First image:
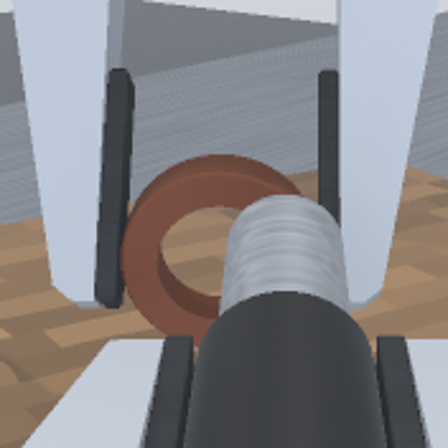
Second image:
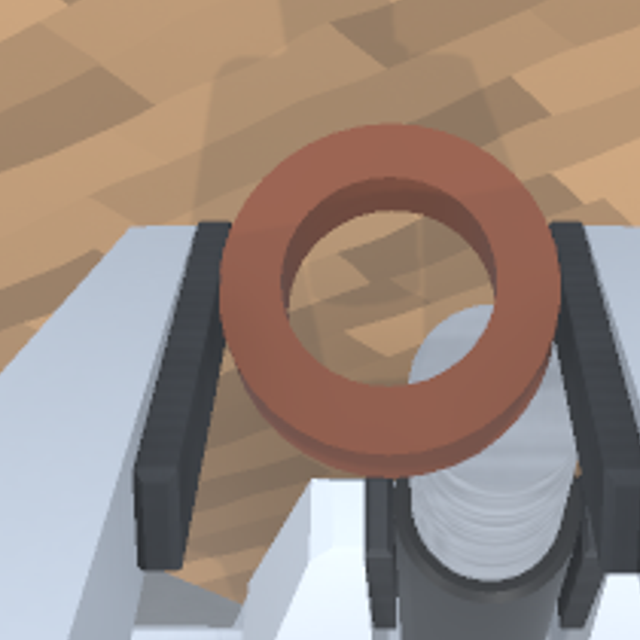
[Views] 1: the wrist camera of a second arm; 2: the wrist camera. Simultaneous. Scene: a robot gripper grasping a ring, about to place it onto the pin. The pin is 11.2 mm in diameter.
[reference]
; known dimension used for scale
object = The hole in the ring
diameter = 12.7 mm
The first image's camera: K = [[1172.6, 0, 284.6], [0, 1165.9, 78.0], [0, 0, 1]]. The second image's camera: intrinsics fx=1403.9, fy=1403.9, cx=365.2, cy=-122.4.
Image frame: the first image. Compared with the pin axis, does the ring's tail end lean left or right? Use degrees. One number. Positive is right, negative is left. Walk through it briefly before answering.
Leading end at x=220, y=264
10 mm back along its center line: x=223, y=221
If it were straight, that would be at x=224, y=224
The difference has a component of 1.9 px left
At about 9.22 px/mm, that's 1.9 / 9.22 = 0.2 mm
Its tail end leans asin(0.2 / 10) = 1° that way, so its leading end points right
So: -1
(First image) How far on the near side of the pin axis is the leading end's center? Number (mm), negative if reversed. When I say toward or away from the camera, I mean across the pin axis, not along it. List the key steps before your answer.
The first image: leading end at x=220, y=264, pin at x=285, y=248
The second image: leading end at x=391, y=307, pin at x=498, y=391
Let g be the gap along the axis, d the offset away from the first image's camera, and s the offset to the right in the first image
s ≈ -6.3 mm
In the first image it looks -1.6 mm out along the axis: 0.42 g - 0.91 d - 0.06 s = -1.6
In the second image it looks 3.8 mm out along the axis: 0.34 g + 0.92 d + 0.22 s = 3.8
Solving: g = 4.2 mm, d = 4.1 mm
So: -4.1
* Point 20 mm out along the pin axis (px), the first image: x=285, y=174
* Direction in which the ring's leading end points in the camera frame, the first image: [0.02, 0.31, -0.95]
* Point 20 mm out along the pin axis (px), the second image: x=514, y=251
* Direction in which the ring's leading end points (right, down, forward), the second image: [0.05, 0.61, 0.79]
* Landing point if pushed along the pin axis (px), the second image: x=392, y=334
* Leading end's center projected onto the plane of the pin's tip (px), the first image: x=217, y=282
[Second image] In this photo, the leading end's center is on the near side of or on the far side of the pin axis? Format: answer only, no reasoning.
Far side
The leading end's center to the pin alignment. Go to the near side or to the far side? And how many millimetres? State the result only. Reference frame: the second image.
3.3 mm to the near side
